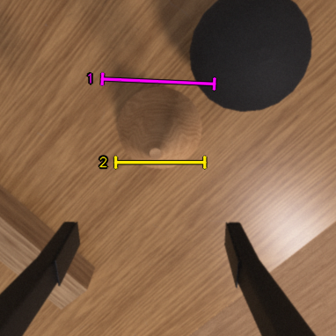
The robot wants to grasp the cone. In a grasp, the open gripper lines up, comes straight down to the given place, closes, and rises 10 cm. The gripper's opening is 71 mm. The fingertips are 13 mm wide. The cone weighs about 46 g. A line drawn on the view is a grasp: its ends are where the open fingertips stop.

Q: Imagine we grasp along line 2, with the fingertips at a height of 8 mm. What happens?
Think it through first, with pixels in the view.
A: Open fingertips: [115, 162] and [204, 162]
Way in: clear.
The fingers overlap it by 21 mm from their tips.
They meet a corner or a slope.
That's too steep for friction to hold.
Answer: It slips out of the fingers as they lift.
